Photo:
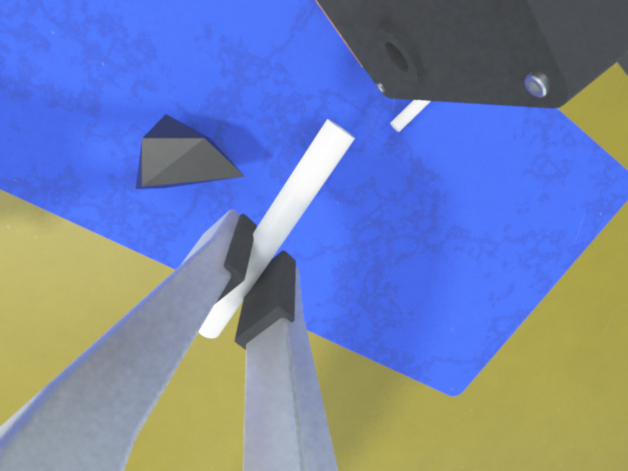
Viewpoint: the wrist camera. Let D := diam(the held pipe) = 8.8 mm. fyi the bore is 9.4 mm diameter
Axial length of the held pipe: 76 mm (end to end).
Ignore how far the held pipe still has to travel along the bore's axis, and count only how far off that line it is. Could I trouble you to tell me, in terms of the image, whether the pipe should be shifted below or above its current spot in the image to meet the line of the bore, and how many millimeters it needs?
Above, 4.4 mm

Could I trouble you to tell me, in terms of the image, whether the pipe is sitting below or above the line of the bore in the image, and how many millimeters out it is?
Below, 4.4 mm

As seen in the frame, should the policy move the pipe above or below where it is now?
Above

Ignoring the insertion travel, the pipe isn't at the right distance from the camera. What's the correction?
Move it farther from the camera.

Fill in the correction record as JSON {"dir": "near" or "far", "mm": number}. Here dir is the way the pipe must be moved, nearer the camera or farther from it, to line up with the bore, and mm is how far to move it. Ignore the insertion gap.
{"dir": "far", "mm": 5.7}

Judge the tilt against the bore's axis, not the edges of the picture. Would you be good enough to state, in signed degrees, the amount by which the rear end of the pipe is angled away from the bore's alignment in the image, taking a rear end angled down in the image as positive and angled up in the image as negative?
+15°

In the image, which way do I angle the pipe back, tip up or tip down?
Tip down

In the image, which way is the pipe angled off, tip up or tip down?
Tip up

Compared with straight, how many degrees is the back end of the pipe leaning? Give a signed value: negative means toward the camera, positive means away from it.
+10°
